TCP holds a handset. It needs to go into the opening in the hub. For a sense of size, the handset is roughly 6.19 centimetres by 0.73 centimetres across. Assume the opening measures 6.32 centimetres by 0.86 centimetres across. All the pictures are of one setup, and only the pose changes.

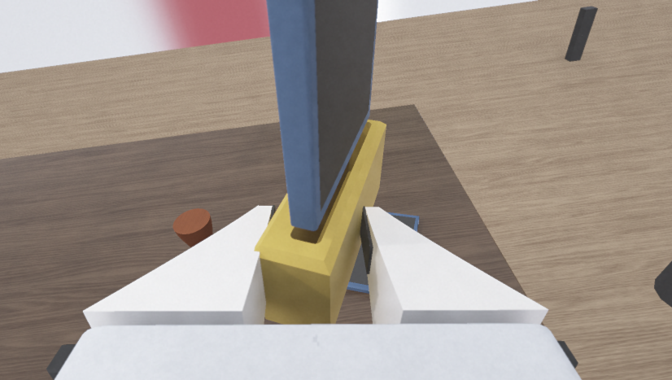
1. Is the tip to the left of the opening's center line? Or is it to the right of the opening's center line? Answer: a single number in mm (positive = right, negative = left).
0
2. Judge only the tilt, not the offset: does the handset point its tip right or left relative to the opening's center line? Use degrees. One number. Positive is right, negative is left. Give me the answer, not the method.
-0.3
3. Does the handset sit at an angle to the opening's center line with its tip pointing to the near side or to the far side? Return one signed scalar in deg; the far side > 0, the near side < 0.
-0.3
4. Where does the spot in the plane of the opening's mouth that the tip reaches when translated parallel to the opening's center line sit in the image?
(337, 169)
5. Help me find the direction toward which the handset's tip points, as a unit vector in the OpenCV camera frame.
[0.00, 0.75, 0.67]

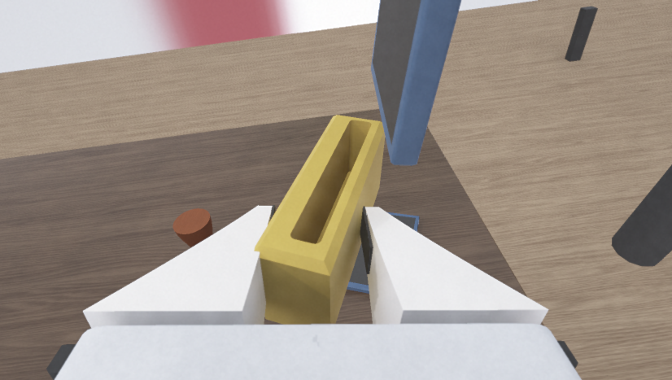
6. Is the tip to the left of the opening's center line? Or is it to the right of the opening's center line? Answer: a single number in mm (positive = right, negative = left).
15
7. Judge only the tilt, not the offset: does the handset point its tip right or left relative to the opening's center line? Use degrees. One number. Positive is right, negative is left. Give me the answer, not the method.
-3.4
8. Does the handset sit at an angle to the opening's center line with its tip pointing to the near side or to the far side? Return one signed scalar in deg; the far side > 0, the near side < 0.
0.6
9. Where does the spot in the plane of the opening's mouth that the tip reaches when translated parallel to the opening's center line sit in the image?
(385, 139)
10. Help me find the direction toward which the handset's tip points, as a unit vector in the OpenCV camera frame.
[-0.05, 0.73, 0.68]

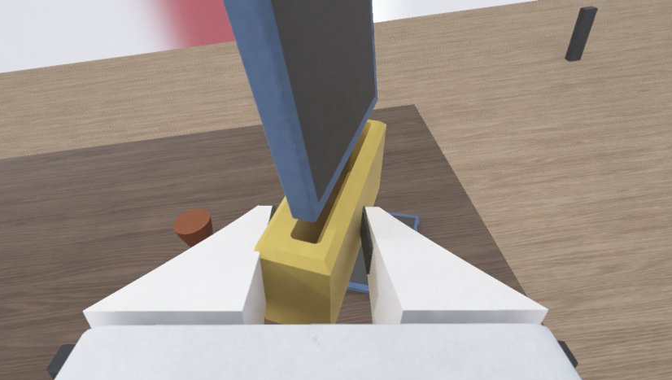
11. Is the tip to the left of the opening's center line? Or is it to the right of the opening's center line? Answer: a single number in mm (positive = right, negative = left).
1
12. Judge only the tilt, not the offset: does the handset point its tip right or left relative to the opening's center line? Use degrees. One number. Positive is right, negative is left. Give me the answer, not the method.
7.6
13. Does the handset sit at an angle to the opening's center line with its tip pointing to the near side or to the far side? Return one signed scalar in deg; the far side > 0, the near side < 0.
2.6
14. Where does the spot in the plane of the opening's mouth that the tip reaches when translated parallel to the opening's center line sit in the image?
(341, 163)
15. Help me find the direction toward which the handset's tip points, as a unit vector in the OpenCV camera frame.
[0.14, 0.71, 0.69]

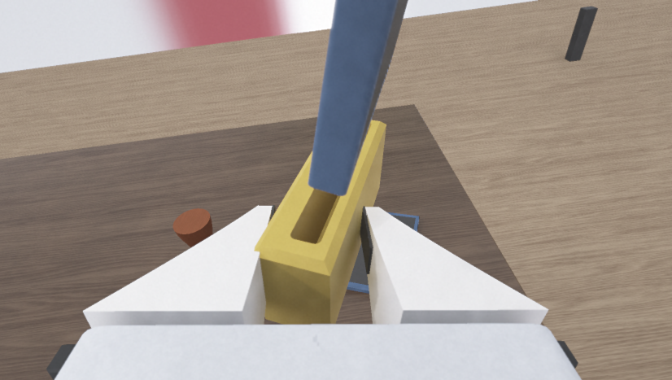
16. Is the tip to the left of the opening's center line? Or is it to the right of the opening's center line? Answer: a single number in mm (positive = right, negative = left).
5
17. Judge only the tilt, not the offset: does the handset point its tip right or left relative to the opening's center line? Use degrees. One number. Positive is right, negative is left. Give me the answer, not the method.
-9.1
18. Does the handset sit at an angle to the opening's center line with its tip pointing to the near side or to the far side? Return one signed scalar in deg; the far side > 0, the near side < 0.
2.8
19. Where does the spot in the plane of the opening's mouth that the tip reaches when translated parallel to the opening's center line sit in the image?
(354, 197)
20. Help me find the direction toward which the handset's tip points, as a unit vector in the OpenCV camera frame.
[-0.15, 0.69, 0.70]

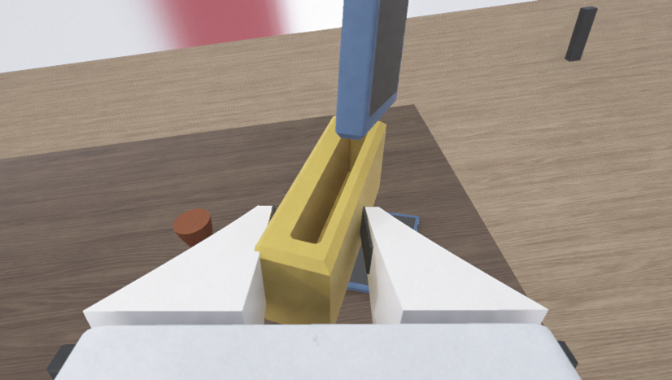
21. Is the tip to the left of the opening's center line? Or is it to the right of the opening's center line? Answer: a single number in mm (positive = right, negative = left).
10
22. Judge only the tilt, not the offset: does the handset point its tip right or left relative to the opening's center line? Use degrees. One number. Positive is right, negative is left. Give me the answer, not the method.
-2.1
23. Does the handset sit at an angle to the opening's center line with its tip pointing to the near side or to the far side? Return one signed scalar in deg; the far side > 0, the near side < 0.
-18.5
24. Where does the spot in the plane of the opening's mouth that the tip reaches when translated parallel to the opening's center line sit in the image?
(369, 155)
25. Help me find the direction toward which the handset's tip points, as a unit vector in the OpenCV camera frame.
[-0.05, 0.91, 0.40]
